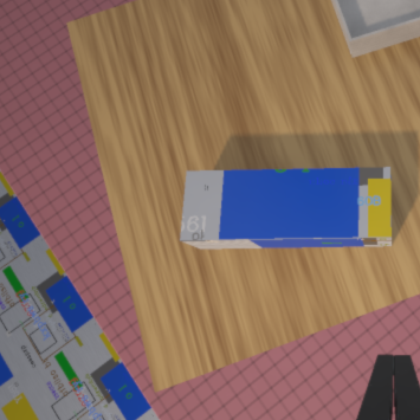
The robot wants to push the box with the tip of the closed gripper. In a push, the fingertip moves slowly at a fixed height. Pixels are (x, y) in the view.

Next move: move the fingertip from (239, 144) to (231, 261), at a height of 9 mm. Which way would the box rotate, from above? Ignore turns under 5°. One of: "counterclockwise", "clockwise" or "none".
counterclockwise
